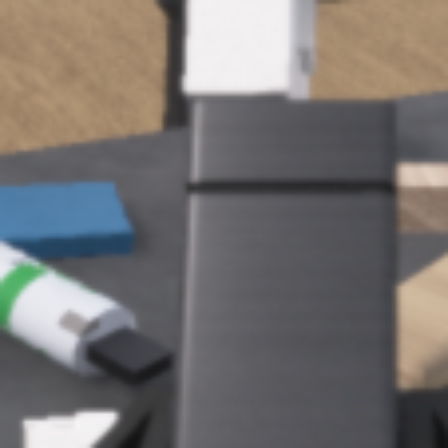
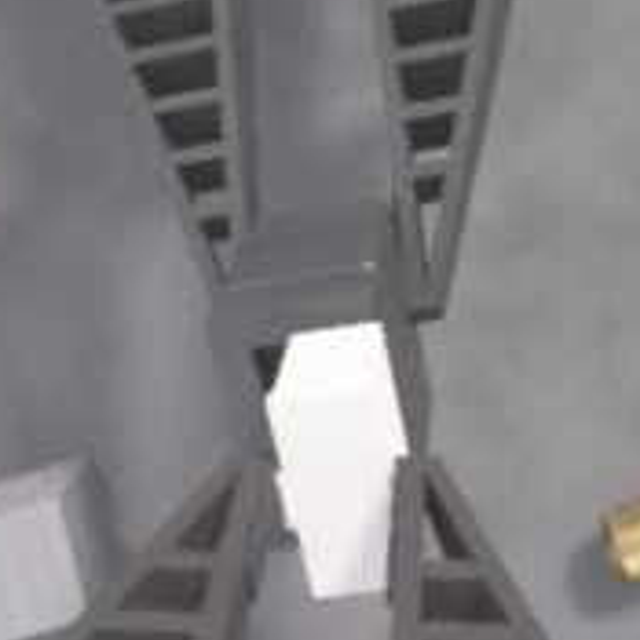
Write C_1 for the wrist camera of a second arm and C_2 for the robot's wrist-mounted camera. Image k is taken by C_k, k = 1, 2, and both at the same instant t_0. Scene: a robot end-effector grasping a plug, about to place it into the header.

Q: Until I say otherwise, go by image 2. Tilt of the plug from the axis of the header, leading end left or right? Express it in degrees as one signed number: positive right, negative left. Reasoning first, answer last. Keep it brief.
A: Leading end at (355,414)
10 mm back along its center line: (348,454)
If it were straight, that would be at (348,454)
The difference has a component of 0.0 px left
At about 8.45 px/mm, that's 0.0 / 8.45 = 0.0 mm
Its tail end leans asin(0.0 / 10) = 0° that way
Answer: 0

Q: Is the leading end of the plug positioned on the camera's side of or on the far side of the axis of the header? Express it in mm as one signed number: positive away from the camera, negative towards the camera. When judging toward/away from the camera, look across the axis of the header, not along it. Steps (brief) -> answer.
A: Image 2: leading end at (355,414), header at (315,427)
Image 1: leading end at (249,136), header at (302,160)
Let g be the gap along the axis, d the offset away from image 2's camera, and s the offset to the right in image 2
s ≈ 4.6 mm
In image 2 it looks -2.6 mm out along the axis: 0.48 g + 0.88 d - 0.02 s = -2.6
In image 1 it looks 2.6 mm out along the axis: 0.93 g - 0.32 d - 0.17 s = 2.6
Solving: g = 2.2 mm, d = -4.1 mm
Answer: -4.1

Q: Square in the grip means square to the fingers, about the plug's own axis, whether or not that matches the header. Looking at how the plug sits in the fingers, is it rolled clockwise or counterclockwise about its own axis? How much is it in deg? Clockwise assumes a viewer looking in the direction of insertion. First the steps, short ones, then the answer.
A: Across its leading end, its midline runs from (313,420) to (398,408)
Square in the fingers, that would run from (312,413) to (399,416)
So it's rolled about 11° counterclockwise
Answer: counterclockwise, 11°

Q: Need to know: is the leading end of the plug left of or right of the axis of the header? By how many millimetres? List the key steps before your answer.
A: Leading end at (355,414), header at (315,427)
Gap along the axis ≈ 2.2 mm
Pushed straight in, it lands at (357,406)
Its miss has a component of 36.1 px right
Scale that way ≈ 7.85 px/mm
Offset = 36.1 / 7.85 = 4.6 mm
Answer: right, 4.6 mm

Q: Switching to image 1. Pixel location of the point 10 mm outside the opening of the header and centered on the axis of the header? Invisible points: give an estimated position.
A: (304,79)

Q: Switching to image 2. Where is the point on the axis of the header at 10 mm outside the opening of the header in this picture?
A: (306,466)

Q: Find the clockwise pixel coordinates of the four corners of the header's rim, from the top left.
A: (249,348), (337,334), (379,502), (295,515)

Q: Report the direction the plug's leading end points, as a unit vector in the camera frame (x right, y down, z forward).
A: [0.10, -0.34, 0.93]

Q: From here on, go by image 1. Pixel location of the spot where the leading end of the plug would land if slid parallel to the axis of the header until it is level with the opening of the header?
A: (249,154)

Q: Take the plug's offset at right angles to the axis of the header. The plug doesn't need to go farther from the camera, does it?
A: Yes, it does.

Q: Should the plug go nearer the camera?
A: No
